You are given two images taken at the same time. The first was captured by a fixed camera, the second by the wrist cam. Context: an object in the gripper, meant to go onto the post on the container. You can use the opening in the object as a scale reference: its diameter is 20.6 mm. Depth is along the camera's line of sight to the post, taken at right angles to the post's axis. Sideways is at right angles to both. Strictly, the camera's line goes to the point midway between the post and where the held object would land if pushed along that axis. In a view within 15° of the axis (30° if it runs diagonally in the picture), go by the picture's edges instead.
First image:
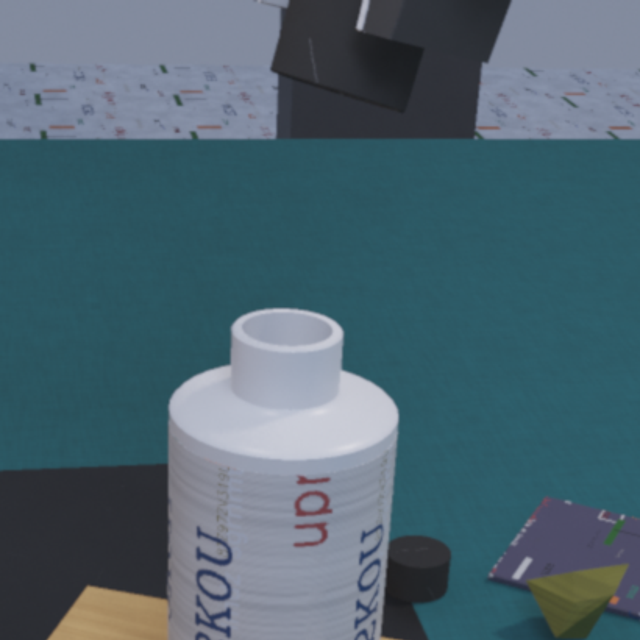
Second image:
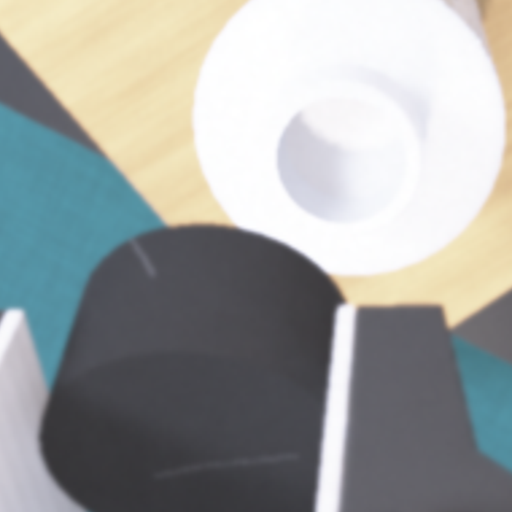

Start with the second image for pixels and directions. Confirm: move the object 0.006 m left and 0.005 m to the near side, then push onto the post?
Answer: No. That move goes the wrong way. Swing the object's back end 8 degrees left and 18 degrees to the near side, pivoting on its leading end. Shift the object 0.006 m right and 0.005 m to the near side. Then slide it straight on.
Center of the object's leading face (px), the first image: (337, 92)
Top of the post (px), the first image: (287, 328)
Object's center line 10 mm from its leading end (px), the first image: (355, 30)
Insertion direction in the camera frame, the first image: [-0.05, 0.86, 0.50]
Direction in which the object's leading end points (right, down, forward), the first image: [-0.29, 0.92, 0.26]
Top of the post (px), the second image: (341, 162)
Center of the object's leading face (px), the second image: (219, 325)
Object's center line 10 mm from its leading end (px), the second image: (203, 412)
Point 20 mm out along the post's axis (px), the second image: (326, 213)
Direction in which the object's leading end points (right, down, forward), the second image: [-0.03, -0.67, 0.75]
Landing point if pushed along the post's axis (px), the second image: (283, 180)
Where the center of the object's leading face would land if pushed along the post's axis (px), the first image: (323, 338)
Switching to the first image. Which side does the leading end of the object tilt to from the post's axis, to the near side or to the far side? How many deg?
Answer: 14 degrees to the near side
